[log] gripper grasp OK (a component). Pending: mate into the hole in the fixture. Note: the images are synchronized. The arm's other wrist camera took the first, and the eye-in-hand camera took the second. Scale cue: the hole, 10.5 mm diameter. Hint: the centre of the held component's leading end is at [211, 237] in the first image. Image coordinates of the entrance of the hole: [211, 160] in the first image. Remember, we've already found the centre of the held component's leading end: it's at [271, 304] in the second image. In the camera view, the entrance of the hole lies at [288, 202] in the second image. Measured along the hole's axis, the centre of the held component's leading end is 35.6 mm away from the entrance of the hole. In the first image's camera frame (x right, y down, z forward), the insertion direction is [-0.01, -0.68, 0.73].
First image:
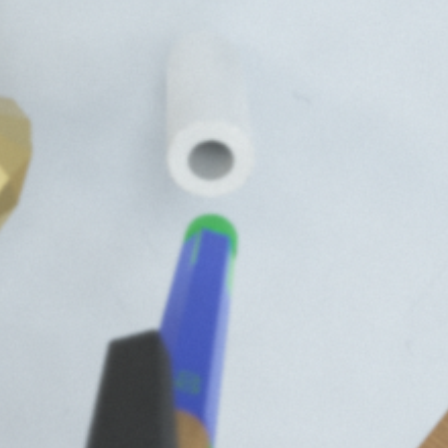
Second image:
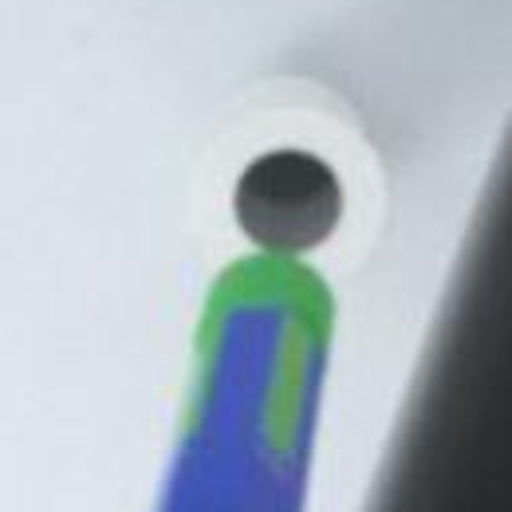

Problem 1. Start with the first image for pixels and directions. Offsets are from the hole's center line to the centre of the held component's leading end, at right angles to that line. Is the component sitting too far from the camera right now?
No
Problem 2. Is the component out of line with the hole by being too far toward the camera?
Yes
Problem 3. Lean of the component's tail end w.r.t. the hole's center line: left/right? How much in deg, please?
left, 4 degrees
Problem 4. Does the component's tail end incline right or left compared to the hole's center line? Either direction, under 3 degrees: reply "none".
left
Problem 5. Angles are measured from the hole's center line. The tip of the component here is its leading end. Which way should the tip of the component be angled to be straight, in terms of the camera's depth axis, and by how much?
Toward the camera, 16°
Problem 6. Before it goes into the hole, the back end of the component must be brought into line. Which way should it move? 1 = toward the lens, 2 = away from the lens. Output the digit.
2
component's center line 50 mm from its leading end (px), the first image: [190, 350]
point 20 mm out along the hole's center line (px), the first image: [214, 209]
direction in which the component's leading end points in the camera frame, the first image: [0.09, -0.45, 0.89]
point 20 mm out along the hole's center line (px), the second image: [289, 229]
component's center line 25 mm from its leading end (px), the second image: [235, 471]
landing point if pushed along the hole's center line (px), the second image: [273, 241]
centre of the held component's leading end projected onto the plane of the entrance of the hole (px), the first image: [205, 145]
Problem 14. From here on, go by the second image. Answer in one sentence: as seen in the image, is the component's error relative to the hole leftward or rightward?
Its error is leftward.
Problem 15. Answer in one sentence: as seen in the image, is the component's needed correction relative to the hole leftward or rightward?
Its needed correction is rightward.
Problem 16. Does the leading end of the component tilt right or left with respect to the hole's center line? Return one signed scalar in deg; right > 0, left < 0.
5
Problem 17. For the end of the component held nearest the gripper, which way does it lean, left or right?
left
